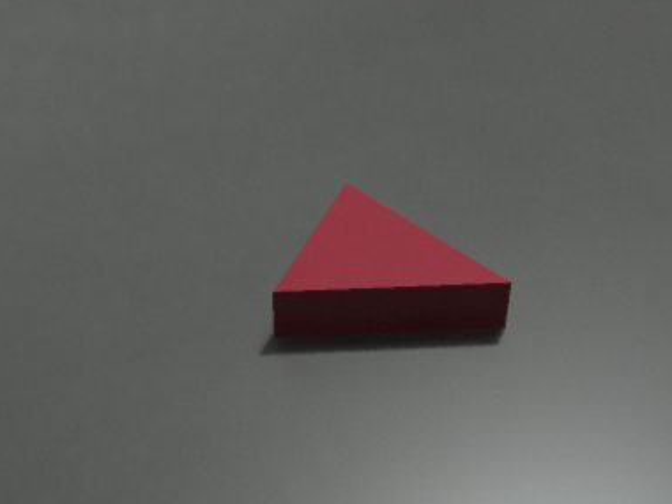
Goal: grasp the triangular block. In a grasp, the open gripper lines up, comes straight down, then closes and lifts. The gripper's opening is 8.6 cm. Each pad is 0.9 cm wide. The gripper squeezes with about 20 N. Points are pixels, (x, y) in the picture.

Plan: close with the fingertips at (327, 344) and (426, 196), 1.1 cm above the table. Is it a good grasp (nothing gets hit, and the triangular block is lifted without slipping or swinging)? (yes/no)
yes
